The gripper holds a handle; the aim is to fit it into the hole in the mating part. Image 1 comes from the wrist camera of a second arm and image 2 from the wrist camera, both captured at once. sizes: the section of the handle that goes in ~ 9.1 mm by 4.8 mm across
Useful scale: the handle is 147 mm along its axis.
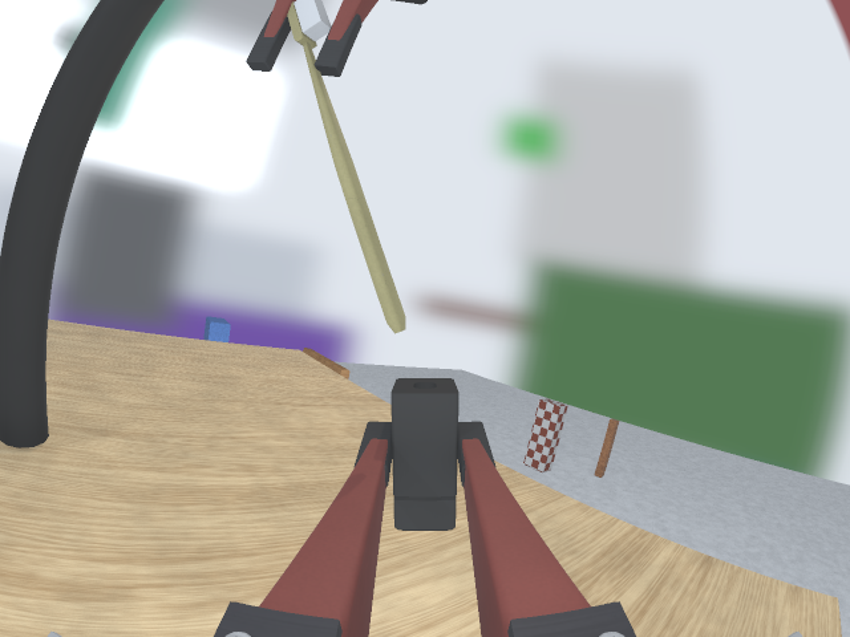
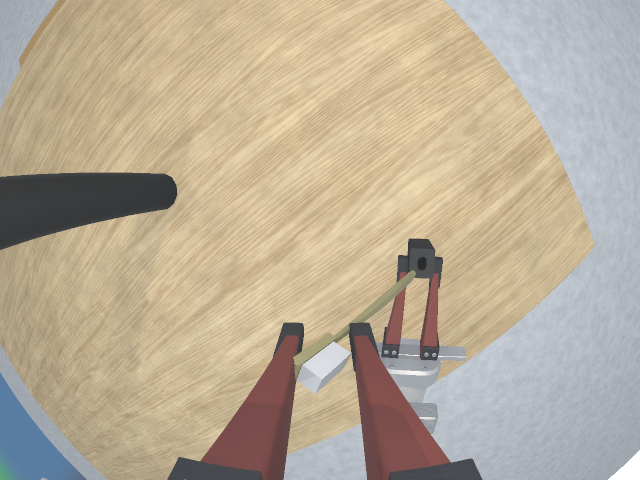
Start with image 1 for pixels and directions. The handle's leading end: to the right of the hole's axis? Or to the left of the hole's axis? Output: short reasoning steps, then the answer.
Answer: Leading end at (400,331), hole at (424,385)
Gap along the axis ≈ 18.7 mm
Pushed straight in, it lands at (400,387)
Its miss has a component of 24.2 px to the left
Scale that way ≈ 2.97 px/mm
Offset = 24.2 / 2.97 = 8.1 mm
=> left

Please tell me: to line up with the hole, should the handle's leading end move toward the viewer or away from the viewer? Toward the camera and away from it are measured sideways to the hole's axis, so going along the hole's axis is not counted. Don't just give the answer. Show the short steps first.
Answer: Image 1: leading end at (400,331), hole at (424,385)
Image 2: leading end at (413,274), hole at (421,263)
Let g be the gap along the axis, d the offset away from image 1's camera, and s the offset to the right in image 1
s ≈ -8.2 mm
In image 1 it looks 17.5 mm out along the axis: 0.98 g + 0.2 d + 0.01 s = 17.5
In image 2 it looks 6.1 mm out along the axis: 0.26 g - 0.91 d + 0.31 s = 6.1
Solving: g = 18.8 mm, d = -4.1 mm
=> away

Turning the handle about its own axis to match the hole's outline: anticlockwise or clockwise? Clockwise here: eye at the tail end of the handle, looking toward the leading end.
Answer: anticlockwise

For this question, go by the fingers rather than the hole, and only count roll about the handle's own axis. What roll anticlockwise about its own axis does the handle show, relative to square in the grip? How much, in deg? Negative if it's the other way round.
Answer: -20

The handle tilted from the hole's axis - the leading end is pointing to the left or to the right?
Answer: right

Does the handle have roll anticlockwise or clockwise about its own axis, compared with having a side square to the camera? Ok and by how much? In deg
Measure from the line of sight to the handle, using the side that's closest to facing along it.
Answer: 25 degrees clockwise
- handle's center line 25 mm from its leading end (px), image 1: (375,259)
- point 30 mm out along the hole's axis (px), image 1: (424,297)
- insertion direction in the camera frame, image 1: [0.00, 1.00, 0.03]
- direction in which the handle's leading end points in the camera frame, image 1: [0.33, 0.94, 0.02]
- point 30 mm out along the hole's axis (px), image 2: (424,273)
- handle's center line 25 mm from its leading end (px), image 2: (403,283)
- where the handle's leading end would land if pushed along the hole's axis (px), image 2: (412,268)

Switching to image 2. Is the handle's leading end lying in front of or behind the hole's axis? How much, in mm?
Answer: 1.8 mm behind

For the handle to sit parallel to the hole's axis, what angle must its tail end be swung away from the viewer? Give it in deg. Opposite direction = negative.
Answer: +6

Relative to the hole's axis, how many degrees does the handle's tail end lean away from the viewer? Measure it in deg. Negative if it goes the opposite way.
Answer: -6
